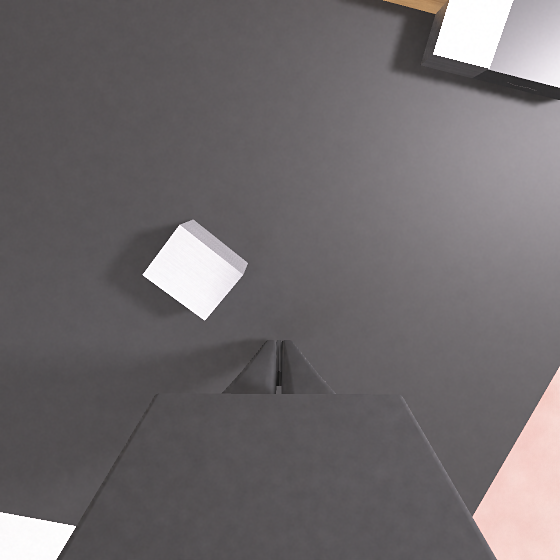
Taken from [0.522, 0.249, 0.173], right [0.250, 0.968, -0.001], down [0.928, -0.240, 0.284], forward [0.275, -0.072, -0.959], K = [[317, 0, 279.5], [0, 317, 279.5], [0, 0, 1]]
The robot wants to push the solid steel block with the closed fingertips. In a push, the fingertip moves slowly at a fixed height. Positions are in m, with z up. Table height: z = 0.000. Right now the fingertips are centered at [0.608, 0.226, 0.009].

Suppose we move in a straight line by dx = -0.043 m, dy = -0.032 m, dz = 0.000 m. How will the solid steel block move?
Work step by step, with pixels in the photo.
The push goes from [279, 346] to [203, 291].
In the photo, it goes mostly left.
The center of mass is at [198, 268].
The push's line passes below the center of mass.
Pushing left, below the center of mass, turns it clockwise.
Answer: It slides, and turns clockwise by about 35° (seen from above).

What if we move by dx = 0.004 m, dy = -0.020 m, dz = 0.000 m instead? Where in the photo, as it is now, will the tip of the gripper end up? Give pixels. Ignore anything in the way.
[248, 360]

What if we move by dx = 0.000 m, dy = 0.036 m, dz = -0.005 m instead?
[338, 328]
